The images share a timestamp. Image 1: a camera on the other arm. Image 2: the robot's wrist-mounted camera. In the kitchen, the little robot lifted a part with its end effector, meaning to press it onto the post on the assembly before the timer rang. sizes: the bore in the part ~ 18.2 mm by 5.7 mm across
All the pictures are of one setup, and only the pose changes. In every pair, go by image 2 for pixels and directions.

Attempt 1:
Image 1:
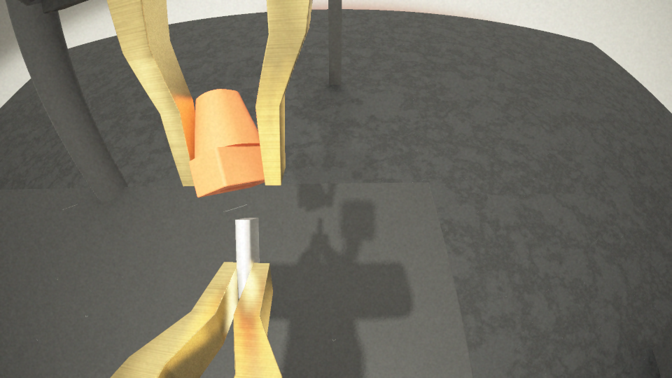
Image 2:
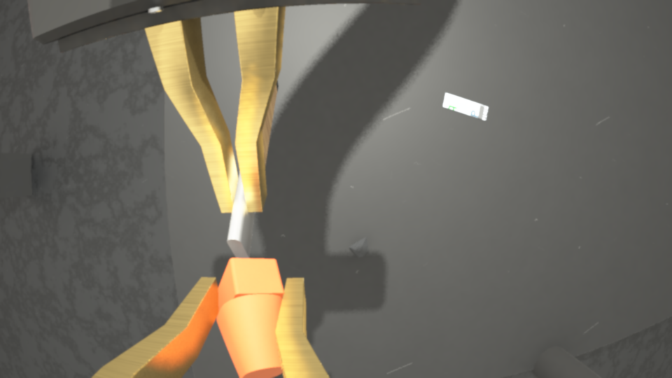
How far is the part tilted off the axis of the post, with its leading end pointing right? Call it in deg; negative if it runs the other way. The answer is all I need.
-14

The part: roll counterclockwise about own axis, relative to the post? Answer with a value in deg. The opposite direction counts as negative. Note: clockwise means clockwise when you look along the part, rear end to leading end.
-30

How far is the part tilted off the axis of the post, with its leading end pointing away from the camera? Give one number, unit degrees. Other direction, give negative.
7

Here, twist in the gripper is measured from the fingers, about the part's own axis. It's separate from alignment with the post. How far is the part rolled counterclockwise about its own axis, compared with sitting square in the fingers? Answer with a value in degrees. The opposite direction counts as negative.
-29
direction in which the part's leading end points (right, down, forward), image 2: [-0.30, -0.72, 0.62]

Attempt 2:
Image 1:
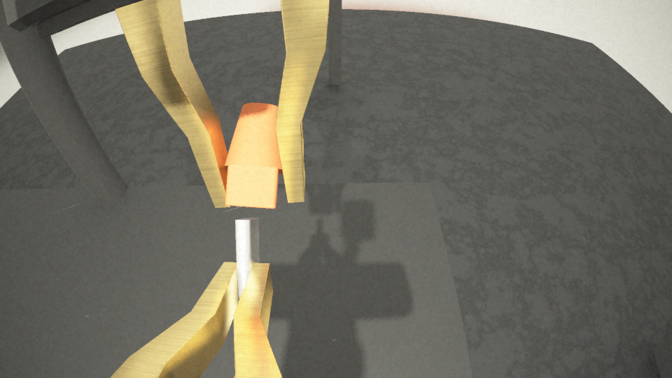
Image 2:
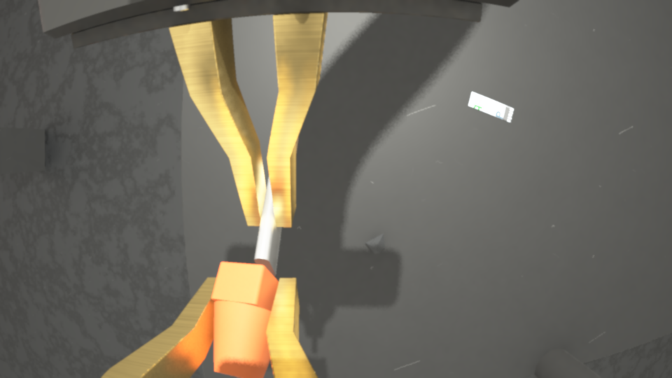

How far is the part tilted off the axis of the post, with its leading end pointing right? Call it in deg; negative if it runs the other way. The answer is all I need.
4

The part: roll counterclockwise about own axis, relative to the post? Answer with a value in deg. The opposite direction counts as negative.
9

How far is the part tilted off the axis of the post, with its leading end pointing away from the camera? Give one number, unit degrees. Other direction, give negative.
-1

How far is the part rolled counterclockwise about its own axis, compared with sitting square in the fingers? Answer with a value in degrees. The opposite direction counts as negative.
9
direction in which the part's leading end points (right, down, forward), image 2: [0.11, -0.81, 0.58]

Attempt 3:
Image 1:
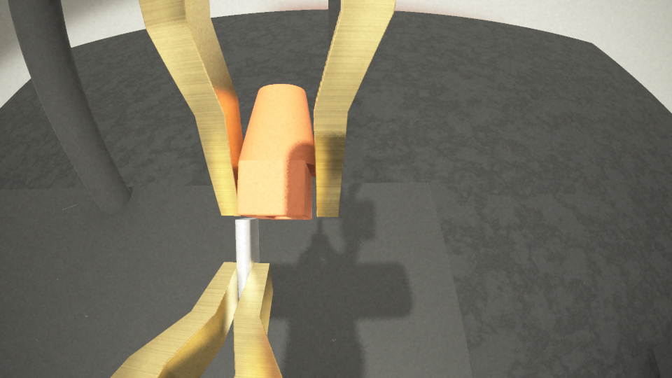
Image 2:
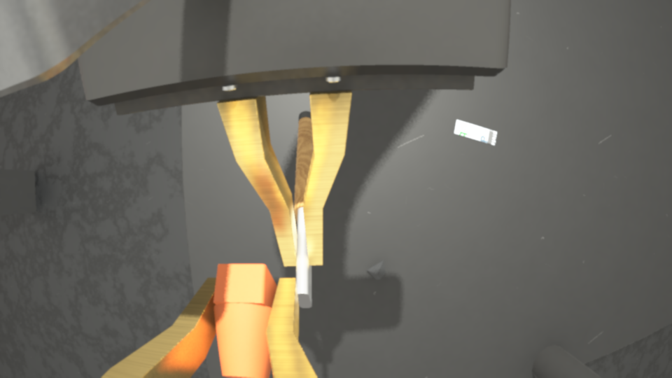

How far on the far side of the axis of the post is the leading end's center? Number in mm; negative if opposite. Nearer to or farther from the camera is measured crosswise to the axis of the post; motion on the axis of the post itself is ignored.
-23.5

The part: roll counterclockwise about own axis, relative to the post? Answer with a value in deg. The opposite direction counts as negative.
0

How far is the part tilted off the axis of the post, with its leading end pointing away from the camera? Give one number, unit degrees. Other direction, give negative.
-5

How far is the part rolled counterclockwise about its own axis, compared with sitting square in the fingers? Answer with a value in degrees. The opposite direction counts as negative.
0
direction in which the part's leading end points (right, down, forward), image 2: [-0.03, -0.81, 0.58]
